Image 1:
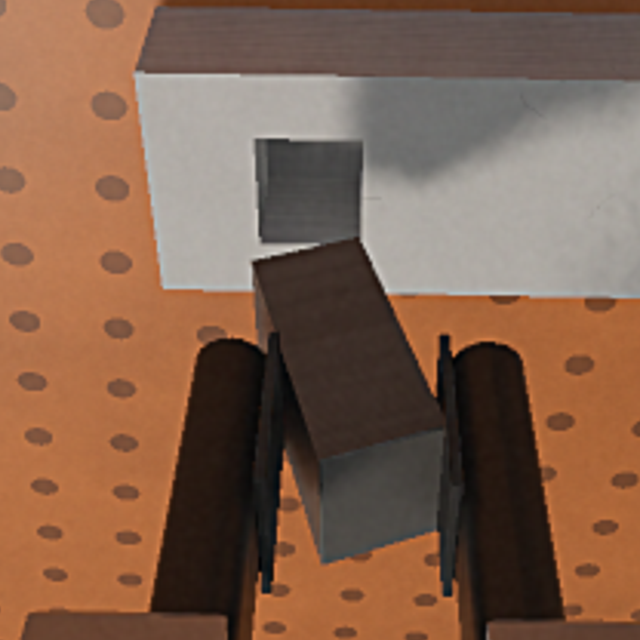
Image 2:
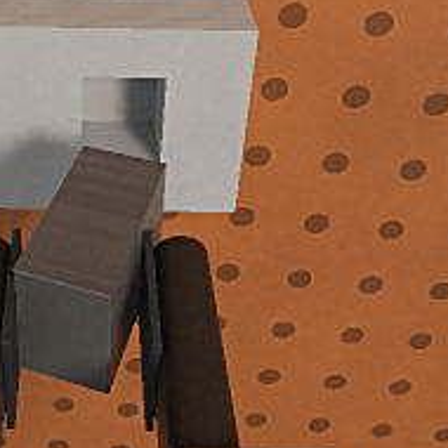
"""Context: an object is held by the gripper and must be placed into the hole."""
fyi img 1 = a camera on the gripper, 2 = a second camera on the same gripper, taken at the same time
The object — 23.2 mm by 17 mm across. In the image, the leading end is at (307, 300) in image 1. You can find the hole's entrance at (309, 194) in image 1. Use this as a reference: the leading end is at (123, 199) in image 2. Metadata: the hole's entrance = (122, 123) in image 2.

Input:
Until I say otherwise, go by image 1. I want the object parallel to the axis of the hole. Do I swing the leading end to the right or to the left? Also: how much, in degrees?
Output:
19° right
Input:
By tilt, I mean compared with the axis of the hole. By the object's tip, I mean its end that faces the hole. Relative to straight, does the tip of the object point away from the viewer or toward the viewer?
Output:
away
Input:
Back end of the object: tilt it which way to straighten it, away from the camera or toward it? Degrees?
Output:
Away from the camera, 2°
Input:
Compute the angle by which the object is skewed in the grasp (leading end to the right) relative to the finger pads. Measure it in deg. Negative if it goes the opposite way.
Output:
-19
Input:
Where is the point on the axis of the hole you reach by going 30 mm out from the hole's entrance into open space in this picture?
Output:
(300, 324)
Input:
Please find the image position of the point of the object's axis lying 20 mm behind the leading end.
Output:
(345, 400)
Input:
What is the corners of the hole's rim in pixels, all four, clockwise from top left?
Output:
(253, 138), (363, 140), (361, 246), (259, 244)
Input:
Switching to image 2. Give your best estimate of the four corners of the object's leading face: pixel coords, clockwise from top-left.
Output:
(84, 144), (166, 162), (160, 251), (83, 232)
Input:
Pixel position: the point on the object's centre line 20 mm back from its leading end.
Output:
(92, 266)
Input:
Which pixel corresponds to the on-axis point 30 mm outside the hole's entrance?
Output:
(128, 210)
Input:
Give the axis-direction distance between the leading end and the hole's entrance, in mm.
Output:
26
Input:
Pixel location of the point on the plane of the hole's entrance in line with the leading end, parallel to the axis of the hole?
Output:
(118, 126)
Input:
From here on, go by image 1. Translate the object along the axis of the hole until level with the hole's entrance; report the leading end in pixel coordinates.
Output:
(314, 191)
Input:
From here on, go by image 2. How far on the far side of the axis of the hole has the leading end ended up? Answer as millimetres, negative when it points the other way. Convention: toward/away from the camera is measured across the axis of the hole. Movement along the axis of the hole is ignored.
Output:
1
